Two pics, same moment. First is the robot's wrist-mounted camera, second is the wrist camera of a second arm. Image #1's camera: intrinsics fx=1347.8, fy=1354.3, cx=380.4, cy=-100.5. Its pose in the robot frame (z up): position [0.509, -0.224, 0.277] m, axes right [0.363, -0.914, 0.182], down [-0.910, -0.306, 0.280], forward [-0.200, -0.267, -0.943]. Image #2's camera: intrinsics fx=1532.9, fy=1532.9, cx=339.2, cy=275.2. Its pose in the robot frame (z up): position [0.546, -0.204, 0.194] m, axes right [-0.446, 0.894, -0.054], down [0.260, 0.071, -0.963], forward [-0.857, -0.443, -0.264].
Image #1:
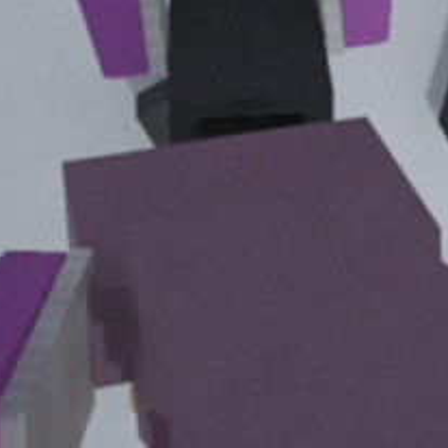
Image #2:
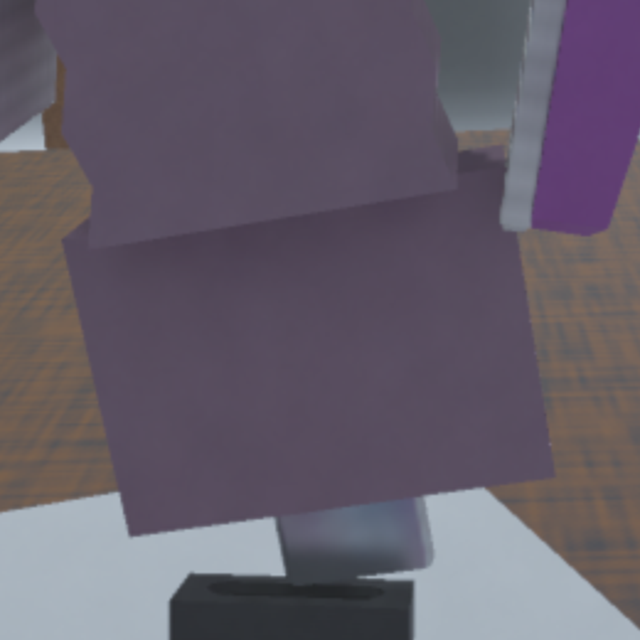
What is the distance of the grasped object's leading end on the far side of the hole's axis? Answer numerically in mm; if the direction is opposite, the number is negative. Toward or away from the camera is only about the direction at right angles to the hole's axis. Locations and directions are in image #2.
+0.9
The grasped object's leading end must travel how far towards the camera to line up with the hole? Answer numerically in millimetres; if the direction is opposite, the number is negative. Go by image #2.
+0.9
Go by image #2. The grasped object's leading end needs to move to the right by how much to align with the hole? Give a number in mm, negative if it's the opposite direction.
-5.2
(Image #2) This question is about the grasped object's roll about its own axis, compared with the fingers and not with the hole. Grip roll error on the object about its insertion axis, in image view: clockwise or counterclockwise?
counterclockwise
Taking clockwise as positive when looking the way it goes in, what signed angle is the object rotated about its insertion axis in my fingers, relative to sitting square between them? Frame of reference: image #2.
-2.2°
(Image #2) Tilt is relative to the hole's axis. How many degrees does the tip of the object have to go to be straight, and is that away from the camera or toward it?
9.0°, toward the camera
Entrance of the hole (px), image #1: [252, 127]
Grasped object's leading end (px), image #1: [207, 146]
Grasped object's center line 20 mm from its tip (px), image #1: [245, 241]
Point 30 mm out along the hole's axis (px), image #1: [269, 327]
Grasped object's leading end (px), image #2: [361, 572]
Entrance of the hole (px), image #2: [295, 590]
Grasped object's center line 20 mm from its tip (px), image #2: [315, 333]
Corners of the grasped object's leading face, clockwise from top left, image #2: [293, 577], [431, 558], [430, 568], [291, 586]
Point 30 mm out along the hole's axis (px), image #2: [297, 209]
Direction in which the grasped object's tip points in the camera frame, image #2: [0.18, 0.96, 0.22]
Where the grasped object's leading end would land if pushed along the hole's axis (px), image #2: [361, 587]
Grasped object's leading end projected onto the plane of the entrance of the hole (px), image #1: [206, 140]
